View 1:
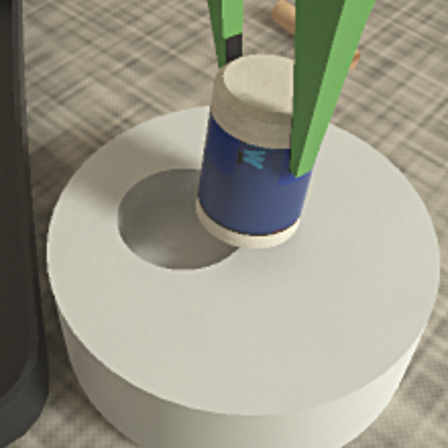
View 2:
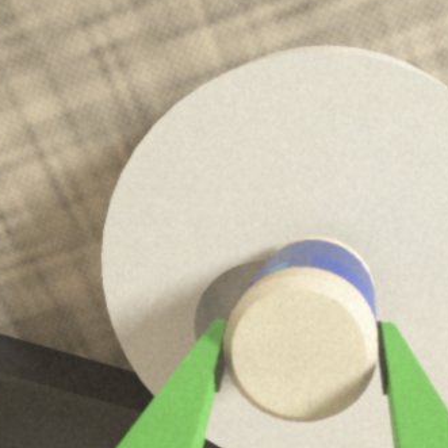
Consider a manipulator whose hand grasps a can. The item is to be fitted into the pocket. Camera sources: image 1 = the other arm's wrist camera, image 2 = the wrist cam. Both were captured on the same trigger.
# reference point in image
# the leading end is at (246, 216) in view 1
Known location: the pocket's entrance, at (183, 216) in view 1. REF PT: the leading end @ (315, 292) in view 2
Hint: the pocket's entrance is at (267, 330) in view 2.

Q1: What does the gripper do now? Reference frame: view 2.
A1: Tilt the can's rear end 3° right and 7° away from the camera, pivoting on its leading end. Shift the can 10.1 mm left and 14.9 mm away from the camera. Then slide it straight in.
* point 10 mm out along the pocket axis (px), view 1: (183, 192)
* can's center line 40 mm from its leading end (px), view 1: (271, 97)
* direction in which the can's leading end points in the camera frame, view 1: [-0.17, 0.73, 0.66]
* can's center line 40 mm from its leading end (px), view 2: (301, 346)
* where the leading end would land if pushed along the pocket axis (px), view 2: (316, 284)
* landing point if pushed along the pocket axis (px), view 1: (245, 229)

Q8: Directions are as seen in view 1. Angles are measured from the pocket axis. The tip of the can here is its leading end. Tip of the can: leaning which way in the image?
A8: Left

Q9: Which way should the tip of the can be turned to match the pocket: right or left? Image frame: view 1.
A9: Right
